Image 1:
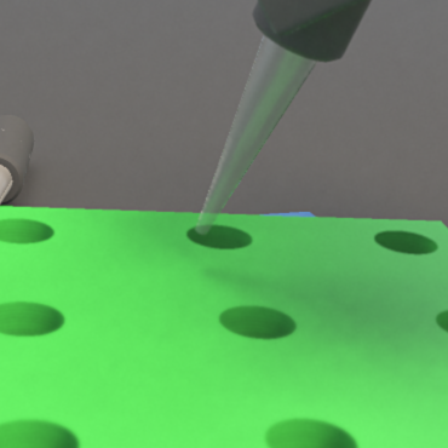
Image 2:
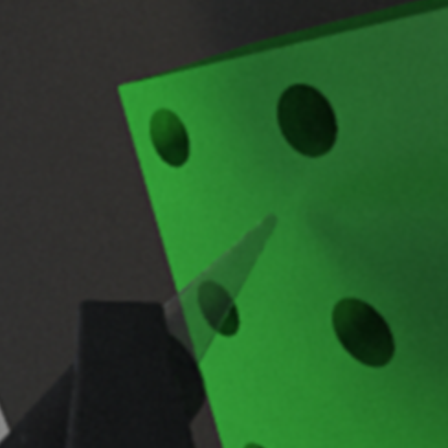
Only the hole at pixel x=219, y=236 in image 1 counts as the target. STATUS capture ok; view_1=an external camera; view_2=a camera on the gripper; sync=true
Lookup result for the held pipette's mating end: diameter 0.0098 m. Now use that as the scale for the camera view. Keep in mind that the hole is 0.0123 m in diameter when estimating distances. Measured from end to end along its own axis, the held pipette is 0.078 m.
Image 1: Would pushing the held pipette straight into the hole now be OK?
No. Tilt the held pipette's tail end 18° to the left and 8° away from the viewer, pivoting on its tip. Shift the held pipette 3.4 mm to the right and 15.1 mm away from the viewer. Then slide it straight in.
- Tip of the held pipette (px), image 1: (200, 231)
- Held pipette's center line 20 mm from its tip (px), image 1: (249, 133)
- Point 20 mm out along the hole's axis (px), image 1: (230, 132)
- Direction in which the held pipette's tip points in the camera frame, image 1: [-0.41, 0.80, 0.43]
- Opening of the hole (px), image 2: (306, 120)
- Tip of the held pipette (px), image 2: (272, 218)
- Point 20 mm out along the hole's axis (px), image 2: (213, 159)
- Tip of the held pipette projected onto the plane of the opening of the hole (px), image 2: (299, 205)
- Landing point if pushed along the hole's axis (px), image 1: (197, 266)
